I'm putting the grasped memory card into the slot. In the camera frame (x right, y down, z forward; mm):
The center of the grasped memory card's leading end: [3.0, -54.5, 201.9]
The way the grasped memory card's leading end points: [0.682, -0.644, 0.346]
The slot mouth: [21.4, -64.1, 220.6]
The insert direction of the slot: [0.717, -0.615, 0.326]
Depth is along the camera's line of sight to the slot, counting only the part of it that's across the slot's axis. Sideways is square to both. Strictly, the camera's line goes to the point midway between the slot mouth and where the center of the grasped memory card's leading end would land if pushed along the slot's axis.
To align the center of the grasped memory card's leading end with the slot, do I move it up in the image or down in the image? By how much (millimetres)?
down, 6.8 mm
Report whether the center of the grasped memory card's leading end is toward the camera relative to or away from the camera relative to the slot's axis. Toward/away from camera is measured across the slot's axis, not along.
toward
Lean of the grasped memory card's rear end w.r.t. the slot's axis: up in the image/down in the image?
down
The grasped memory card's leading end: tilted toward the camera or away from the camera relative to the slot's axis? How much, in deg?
away, 2°
